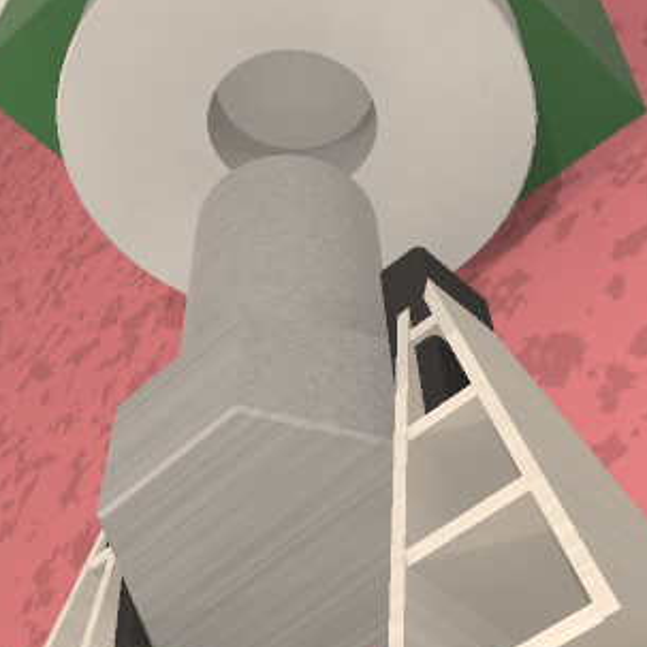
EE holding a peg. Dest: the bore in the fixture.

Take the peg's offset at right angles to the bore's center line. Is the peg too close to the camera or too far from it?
Too close
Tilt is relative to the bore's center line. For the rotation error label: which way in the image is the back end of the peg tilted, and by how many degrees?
Right, 1.8°
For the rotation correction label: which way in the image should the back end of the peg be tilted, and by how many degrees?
Left, 1.8°
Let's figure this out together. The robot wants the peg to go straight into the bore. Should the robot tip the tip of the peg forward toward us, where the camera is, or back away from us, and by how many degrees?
Forward toward us, 4.9 degrees.
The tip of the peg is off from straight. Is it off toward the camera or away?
away
